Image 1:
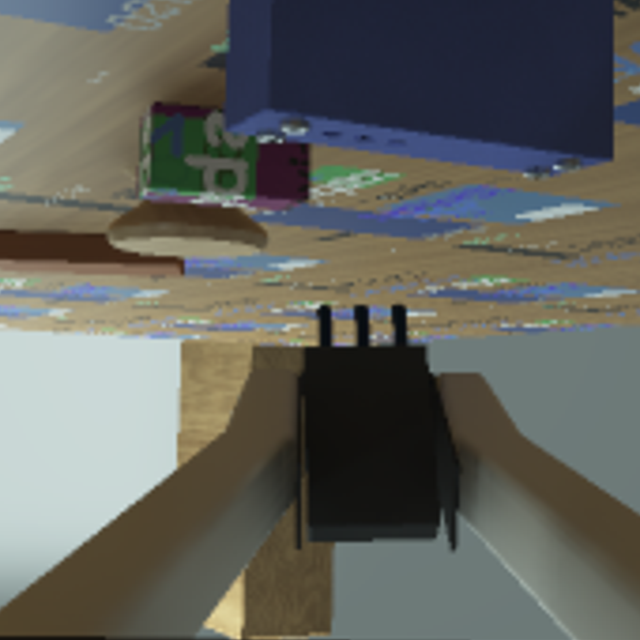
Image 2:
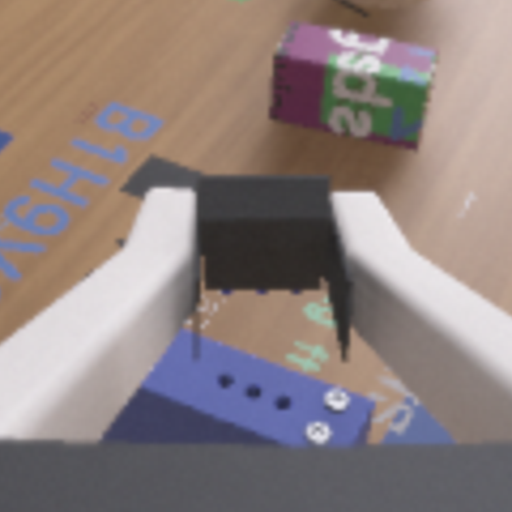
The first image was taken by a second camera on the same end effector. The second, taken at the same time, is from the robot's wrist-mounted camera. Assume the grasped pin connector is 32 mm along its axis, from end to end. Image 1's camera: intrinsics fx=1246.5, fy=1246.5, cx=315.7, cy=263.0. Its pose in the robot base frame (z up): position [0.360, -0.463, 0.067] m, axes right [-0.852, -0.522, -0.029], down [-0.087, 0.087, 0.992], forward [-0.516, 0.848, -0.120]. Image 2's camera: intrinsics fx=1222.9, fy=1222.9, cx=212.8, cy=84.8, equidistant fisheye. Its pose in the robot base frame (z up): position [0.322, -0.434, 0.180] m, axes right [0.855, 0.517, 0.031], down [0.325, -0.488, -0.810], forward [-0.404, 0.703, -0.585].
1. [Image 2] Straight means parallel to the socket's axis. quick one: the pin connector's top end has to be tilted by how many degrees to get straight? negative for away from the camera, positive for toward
-24°

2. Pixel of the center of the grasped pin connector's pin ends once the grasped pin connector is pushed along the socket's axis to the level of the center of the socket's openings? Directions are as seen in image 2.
(253, 392)

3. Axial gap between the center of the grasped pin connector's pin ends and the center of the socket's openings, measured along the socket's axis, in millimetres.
24 mm

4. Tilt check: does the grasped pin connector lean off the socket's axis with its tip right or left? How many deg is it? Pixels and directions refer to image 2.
right, 1°

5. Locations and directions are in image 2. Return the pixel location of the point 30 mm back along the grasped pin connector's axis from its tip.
(265, 203)

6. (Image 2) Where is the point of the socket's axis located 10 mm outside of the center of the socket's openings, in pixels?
(256, 350)

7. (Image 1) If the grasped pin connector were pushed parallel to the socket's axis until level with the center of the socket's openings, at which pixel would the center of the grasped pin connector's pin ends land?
(365, 138)

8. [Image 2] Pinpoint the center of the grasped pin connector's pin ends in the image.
(261, 288)

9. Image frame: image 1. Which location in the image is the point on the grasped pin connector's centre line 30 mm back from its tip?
(372, 519)

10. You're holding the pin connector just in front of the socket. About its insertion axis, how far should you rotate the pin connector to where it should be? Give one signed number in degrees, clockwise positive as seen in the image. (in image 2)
+26°

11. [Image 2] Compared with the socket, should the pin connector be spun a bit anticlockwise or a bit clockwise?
clockwise

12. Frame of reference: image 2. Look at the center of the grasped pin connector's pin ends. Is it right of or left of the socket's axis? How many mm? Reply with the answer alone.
0 mm

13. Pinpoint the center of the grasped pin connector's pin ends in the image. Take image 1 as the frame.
(361, 308)

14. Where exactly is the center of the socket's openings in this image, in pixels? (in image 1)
(365, 138)

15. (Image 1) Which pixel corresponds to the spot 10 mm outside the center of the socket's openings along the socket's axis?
(363, 209)

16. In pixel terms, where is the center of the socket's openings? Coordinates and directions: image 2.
(253, 391)
